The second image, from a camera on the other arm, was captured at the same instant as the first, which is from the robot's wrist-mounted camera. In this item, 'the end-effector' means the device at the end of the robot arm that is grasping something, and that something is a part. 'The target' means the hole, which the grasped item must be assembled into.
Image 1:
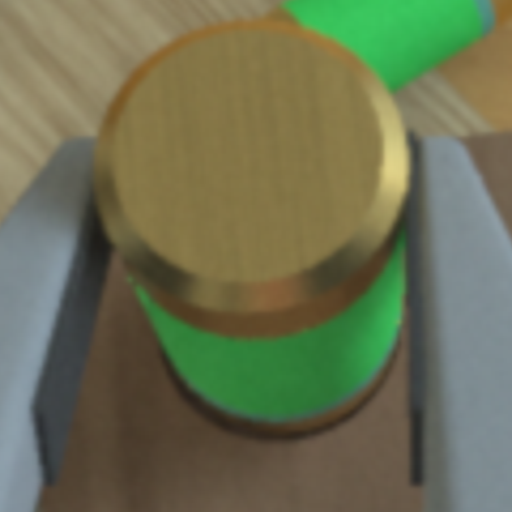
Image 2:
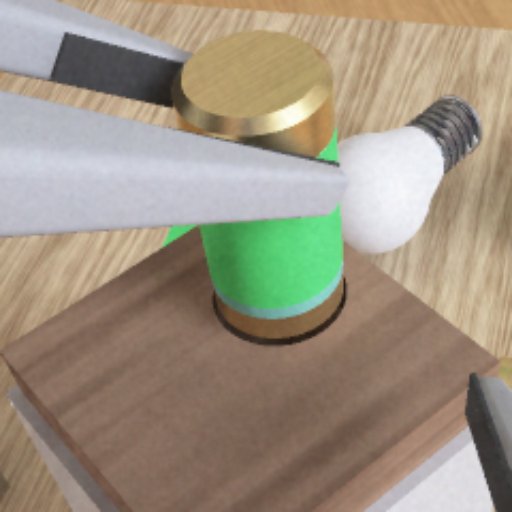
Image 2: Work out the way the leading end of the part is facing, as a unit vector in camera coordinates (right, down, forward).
[0.09, 0.58, 0.81]
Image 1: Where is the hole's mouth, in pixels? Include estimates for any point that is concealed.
[279, 320]
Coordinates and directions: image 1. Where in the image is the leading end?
[284, 320]
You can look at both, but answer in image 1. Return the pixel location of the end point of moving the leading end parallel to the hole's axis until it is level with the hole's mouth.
[284, 321]
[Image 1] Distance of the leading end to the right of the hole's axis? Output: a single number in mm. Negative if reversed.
+0.5
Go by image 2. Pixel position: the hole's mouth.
[279, 292]
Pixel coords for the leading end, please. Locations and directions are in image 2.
[280, 294]
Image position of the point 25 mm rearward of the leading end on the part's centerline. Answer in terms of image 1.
[270, 256]
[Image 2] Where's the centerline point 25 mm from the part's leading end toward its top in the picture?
[268, 206]
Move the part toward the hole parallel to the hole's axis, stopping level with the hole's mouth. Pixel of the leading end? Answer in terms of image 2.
[280, 294]
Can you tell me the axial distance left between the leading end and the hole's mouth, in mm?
0.1
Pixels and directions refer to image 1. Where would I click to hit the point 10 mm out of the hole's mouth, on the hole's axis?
[274, 296]
